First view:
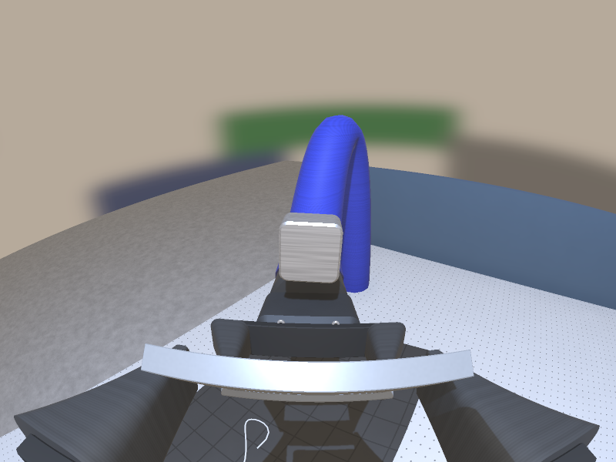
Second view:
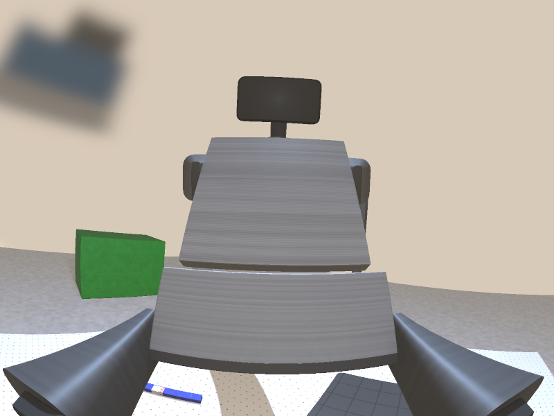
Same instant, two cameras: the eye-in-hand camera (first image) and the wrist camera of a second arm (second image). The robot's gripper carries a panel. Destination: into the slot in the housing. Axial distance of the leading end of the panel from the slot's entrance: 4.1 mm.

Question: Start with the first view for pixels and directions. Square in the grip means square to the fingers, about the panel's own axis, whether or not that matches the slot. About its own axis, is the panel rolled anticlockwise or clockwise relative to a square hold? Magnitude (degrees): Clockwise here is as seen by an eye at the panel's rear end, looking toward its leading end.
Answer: 0°

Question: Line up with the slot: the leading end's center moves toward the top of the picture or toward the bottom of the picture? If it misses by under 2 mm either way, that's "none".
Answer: none

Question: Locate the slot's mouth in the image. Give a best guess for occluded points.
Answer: (307, 387)

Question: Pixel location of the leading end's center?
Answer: (307, 387)

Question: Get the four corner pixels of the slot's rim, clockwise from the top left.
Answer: (229, 374), (385, 377), (386, 391), (228, 388)

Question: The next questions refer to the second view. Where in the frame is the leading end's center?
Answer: (274, 268)

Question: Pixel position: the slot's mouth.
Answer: (274, 279)

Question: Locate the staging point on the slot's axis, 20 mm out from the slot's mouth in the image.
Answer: (275, 227)

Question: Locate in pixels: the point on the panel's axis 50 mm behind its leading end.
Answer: (277, 162)

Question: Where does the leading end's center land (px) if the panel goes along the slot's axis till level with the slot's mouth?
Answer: (274, 280)

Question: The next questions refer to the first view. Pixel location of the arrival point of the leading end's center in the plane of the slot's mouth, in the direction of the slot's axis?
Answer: (307, 388)

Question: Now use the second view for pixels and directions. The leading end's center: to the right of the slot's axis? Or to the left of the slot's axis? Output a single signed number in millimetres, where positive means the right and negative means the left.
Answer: 0.0
